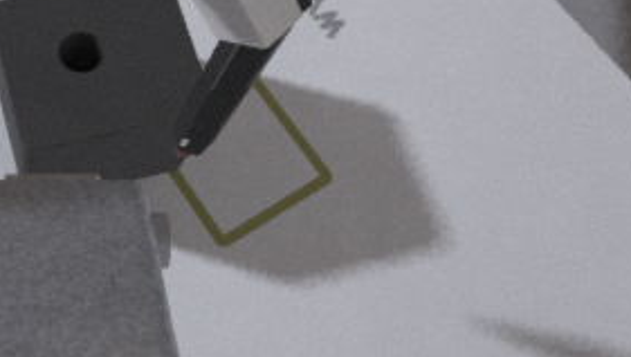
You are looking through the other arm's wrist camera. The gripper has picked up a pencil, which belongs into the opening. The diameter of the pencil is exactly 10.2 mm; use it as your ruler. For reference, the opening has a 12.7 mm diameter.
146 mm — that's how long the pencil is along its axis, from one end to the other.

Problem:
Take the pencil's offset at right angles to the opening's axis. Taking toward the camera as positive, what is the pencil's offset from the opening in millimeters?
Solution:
27 mm
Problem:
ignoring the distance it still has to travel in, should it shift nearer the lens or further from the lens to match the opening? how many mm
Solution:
further from the lens, 27 mm
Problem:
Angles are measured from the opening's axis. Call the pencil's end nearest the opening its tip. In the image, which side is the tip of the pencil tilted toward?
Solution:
Left
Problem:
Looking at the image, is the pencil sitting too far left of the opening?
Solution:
No
